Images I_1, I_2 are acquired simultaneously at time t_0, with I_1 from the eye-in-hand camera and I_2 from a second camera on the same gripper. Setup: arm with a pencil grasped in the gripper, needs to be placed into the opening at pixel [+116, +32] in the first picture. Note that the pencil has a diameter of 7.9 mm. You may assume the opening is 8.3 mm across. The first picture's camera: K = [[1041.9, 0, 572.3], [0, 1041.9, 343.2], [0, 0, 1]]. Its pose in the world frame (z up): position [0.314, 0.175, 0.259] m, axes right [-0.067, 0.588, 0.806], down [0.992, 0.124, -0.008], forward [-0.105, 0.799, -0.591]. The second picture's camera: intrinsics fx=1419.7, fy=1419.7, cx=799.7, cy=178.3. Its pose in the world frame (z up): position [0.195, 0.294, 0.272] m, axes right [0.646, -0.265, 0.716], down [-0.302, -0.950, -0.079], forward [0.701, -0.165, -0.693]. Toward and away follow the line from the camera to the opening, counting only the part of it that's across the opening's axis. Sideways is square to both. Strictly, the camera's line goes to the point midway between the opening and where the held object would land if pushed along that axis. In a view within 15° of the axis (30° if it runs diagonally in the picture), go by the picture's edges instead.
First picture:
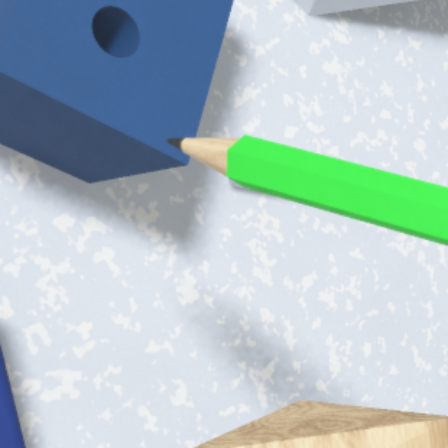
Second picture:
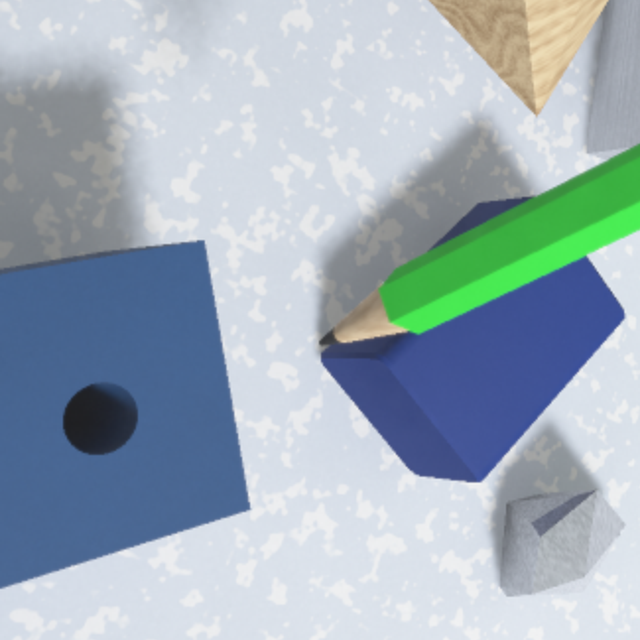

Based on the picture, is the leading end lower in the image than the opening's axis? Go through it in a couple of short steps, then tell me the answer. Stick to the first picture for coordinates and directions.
Leading end at [168, 140], opening at [116, 32]
Gap along the axis ≈ 16.9 mm
Pushed straight in, it lands at [109, 153]
Its miss has a component of 115.6 px down in the image
Scale that way ≈ 6.51 px/mm
Offset = 115.6 / 6.51 = 17.8 mm
Answer: Yes
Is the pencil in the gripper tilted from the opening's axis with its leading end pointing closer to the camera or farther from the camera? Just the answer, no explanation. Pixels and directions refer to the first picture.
Closer
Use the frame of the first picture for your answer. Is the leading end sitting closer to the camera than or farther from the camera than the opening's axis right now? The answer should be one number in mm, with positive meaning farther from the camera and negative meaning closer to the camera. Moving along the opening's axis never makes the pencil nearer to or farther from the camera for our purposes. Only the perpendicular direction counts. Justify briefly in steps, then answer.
The first picture: leading end at [168, 140], opening at [116, 32]
The second picture: leading end at [321, 342], opening at [101, 418]
Let g be the gap along the axis, d the offset away from the first picture's camera, and s the offset downward in the first picture
s ≈ 17.7 mm
In the first picture it looks 0.2 mm out along the axis: 0.55 g + 0.83 d - 0.07 s = 0.2
In the second picture it looks 21.6 mm out along the axis: 0.34 g - 0.83 d + 0.44 s = 21.6
Solving: g = 17.1 mm, d = -9.6 mm
Answer: -9.6
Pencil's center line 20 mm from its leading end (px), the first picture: [266, 167]
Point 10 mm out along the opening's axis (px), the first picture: [150, 20]
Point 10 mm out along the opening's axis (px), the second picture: [134, 422]
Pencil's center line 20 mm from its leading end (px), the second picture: [432, 288]
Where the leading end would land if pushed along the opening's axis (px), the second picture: [256, 342]
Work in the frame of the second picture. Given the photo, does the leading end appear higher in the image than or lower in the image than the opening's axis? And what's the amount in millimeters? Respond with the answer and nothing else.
9.9 mm higher
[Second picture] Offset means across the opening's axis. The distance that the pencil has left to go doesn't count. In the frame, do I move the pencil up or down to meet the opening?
down
